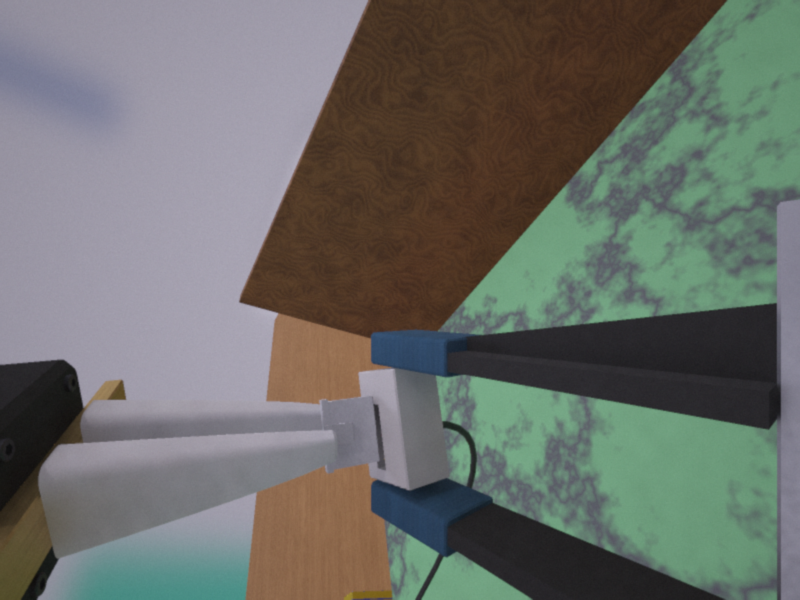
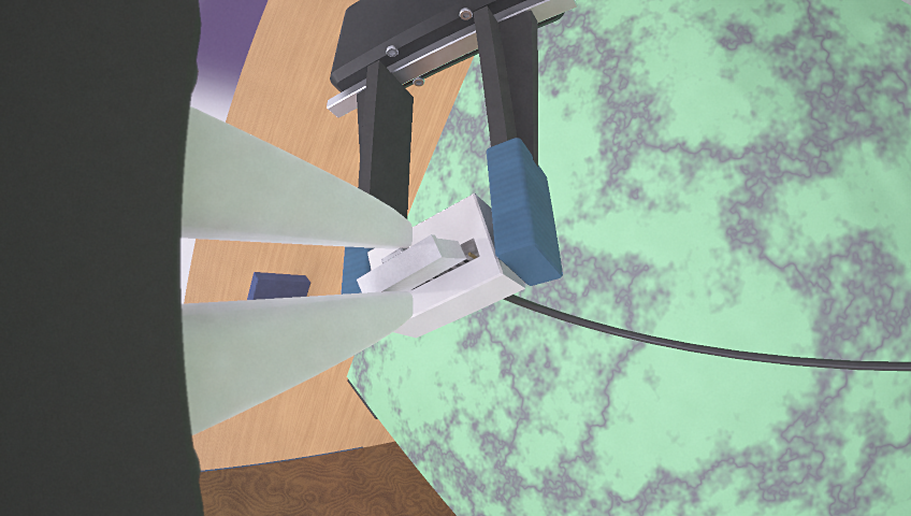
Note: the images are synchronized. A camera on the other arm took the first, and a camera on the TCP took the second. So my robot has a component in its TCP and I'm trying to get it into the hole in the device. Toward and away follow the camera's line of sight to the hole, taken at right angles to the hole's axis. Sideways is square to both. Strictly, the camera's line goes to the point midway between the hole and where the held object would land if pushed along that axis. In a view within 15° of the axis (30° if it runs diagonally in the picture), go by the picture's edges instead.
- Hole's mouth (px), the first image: [378, 436]
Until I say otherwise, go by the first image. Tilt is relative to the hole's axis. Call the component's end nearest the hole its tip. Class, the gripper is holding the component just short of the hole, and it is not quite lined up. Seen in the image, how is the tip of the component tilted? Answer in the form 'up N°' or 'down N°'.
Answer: down 4°
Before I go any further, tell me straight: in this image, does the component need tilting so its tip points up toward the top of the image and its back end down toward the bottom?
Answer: Yes
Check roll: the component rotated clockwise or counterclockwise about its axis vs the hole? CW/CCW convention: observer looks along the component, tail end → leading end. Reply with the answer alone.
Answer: Counterclockwise
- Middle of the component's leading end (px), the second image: [429, 268]
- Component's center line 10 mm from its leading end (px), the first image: [344, 432]
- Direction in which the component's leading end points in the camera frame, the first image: [0.95, -0.06, 0.30]
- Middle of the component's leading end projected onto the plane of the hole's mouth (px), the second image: [431, 269]
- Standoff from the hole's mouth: 1 mm
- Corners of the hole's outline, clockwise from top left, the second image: [406, 272], [473, 237], [480, 256], [411, 290]
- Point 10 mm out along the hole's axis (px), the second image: [421, 253]
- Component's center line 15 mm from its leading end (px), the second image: [400, 268]
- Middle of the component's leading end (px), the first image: [374, 427]
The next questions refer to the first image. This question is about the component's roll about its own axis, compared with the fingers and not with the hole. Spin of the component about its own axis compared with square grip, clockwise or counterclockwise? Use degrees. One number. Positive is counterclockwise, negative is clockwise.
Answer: +26
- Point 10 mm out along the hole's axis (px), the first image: [350, 443]
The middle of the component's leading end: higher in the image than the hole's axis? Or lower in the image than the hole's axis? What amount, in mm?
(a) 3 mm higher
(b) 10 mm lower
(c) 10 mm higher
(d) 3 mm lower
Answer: a
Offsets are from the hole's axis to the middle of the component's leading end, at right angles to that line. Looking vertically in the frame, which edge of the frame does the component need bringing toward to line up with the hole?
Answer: The bottom edge
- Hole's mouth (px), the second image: [441, 264]
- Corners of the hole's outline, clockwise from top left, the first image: [370, 404], [378, 404], [386, 470], [377, 468]
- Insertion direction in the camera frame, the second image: [0.47, 0.27, 0.84]
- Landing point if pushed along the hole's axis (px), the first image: [377, 426]
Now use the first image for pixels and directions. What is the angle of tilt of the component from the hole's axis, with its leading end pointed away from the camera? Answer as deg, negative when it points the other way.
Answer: -15
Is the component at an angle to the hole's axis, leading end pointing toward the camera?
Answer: Yes
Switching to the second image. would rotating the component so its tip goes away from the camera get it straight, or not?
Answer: no
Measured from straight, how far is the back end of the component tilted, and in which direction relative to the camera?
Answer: 11°, toward the camera
